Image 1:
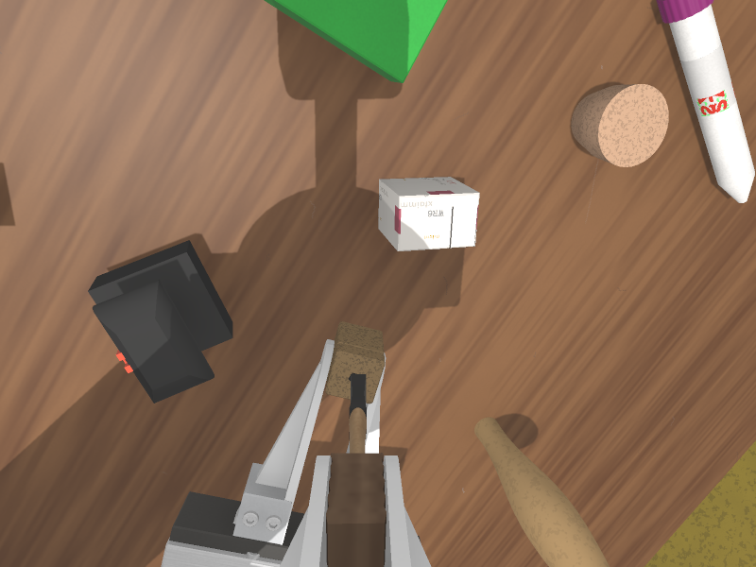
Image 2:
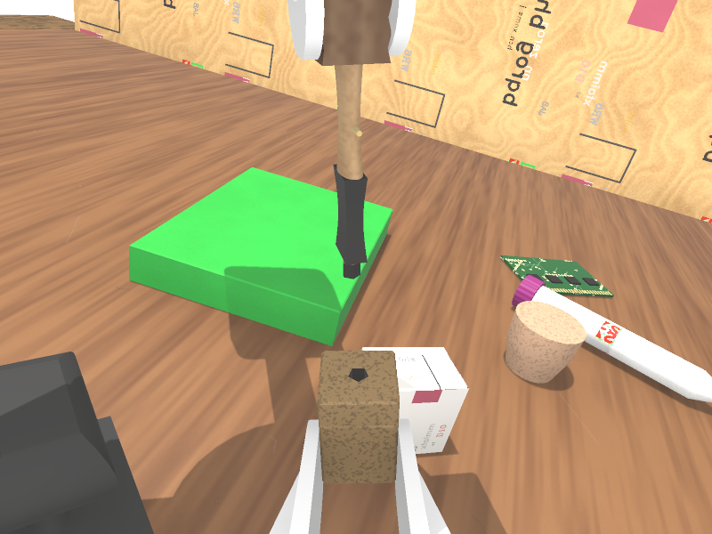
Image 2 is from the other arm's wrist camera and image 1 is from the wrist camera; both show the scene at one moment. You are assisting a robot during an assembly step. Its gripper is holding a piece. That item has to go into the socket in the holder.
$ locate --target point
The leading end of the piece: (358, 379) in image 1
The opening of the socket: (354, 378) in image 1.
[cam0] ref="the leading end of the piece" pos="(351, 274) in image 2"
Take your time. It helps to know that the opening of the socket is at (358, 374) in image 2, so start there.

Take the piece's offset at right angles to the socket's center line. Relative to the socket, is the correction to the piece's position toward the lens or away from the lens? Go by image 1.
Away from the lens
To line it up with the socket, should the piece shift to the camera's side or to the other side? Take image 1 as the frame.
the other side
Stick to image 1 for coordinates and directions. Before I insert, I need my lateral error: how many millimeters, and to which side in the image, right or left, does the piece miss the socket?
1.1 mm, right
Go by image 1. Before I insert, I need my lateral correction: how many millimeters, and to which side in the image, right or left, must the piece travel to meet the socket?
1.1 mm, left
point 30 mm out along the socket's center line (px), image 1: (353, 434)
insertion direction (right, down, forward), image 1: [-0.04, -0.34, 0.94]
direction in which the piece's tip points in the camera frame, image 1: [-0.04, -0.34, 0.94]
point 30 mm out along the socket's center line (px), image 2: (357, 243)
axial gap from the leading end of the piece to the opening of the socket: 17.8 mm
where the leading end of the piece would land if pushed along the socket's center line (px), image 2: (352, 344)
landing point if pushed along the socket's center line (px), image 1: (358, 350)
